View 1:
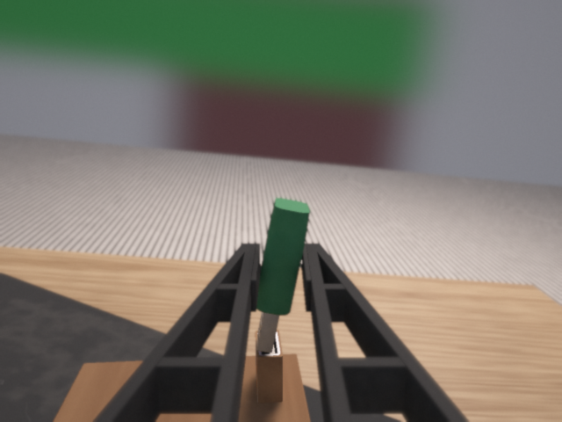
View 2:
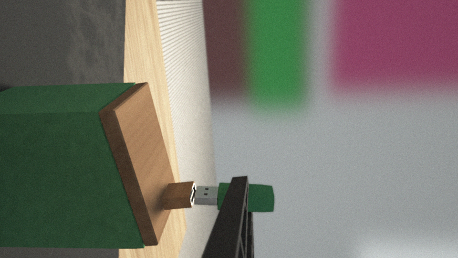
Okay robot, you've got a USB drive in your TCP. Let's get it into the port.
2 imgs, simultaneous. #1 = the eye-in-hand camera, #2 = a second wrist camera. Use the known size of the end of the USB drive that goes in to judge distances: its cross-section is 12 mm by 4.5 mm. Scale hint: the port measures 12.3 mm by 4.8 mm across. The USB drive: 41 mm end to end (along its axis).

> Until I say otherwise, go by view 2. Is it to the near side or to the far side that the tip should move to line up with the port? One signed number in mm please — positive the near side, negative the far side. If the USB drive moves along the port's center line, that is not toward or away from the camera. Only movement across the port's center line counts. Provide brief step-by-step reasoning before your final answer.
View 2: tip at (195, 194), port at (193, 193)
View 1: tip at (264, 341), port at (268, 342)
Let g be the gap along the axis, d the offset away from view 2's camera, and s the offset downward in view 2
s ≈ 0.6 mm
In view 2 it looks 1.2 mm out along the axis: 0.96 g + 0.26 d = 1.2
In view 1 it looks -1.1 mm across the axis (right is positive): 0.52 d + 0.85 s = -1.1
Solving: g = 2.1 mm, d = -3.1 mm
Answer: -3.1
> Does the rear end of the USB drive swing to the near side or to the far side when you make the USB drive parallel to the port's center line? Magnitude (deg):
Near side, 8°
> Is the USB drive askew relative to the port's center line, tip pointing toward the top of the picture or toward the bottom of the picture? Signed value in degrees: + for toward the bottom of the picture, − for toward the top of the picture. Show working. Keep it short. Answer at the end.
Tip at (195, 194)
30 mm back along its center line: (252, 197)
If it were straight, that would be at (251, 189)
The difference has a component of 7.9 px toward the bottom of the picture
At about 1.96 px/mm, that's 7.9 / 1.96 = 4.0 mm
Its rear end leans asin(4.0 / 30) = 8° that way, so its tip points toward the top of the picture
Answer: -8
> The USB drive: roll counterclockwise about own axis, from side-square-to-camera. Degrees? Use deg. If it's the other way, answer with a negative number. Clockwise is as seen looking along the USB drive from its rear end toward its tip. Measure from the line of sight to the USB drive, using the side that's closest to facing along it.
+31
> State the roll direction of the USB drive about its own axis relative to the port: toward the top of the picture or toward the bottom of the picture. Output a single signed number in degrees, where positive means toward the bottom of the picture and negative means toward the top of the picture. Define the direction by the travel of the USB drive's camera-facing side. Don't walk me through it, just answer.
-5
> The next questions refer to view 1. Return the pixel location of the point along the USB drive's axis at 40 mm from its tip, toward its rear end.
(291, 207)
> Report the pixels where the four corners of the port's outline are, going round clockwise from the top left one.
(259, 332), (275, 332), (278, 354), (261, 354)
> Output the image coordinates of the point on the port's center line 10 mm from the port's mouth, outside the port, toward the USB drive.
(268, 312)
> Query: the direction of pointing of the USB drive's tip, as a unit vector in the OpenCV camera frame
[-0.19, 0.96, 0.21]
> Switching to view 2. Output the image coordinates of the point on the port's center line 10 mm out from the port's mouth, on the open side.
(211, 192)
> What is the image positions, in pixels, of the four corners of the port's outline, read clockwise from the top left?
(194, 183), (195, 190), (191, 204), (189, 197)
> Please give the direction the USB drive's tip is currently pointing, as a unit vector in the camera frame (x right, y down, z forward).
[-1.00, -0.04, 0.01]
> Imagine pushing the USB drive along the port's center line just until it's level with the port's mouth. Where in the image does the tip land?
(191, 195)
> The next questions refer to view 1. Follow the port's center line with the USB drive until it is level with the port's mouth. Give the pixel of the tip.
(264, 348)
